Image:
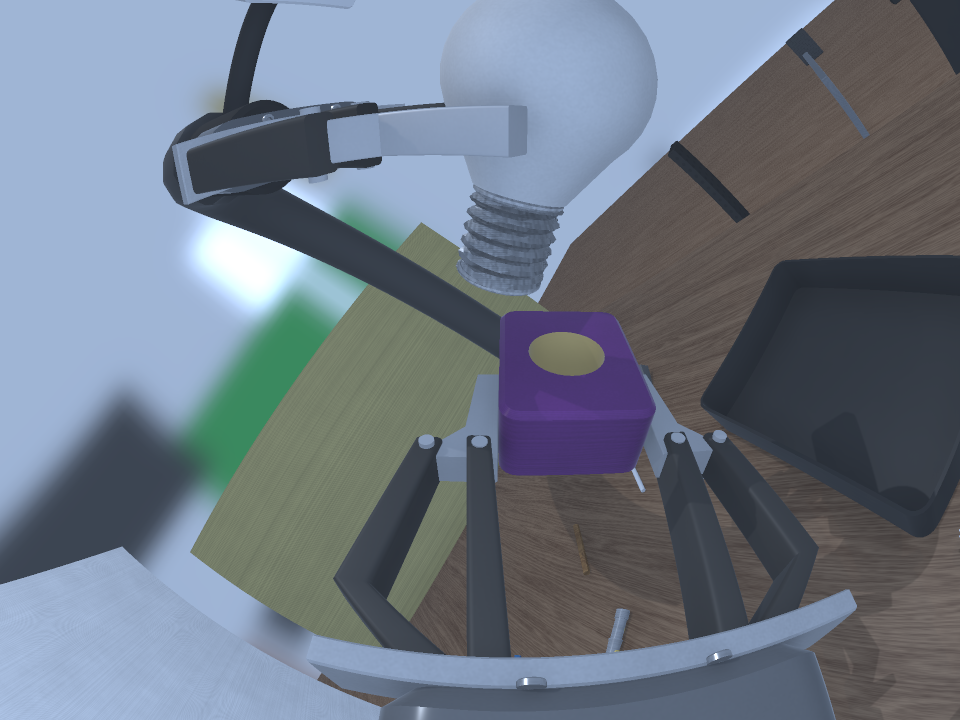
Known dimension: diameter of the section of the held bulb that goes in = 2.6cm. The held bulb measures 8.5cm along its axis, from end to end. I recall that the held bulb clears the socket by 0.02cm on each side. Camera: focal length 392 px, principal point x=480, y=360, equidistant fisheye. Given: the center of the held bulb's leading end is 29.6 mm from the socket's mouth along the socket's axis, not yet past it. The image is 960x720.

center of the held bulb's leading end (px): x=498, y=276
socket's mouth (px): x=566, y=352
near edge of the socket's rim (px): x=568, y=375
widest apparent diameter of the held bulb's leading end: 80 px
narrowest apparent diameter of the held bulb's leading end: 31 px
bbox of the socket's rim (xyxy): [528, 332, 604, 375]
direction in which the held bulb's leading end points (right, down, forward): [-0.20, 0.79, 0.58]
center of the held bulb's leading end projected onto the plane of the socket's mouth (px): x=499, y=359
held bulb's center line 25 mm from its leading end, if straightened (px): x=497, y=192
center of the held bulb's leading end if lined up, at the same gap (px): x=574, y=271

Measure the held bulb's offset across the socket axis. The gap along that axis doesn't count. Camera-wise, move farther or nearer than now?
Farther

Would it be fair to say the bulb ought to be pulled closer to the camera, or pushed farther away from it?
pushed

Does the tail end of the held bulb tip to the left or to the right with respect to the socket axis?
right

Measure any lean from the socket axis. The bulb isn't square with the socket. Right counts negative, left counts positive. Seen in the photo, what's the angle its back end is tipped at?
-13°
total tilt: 14°
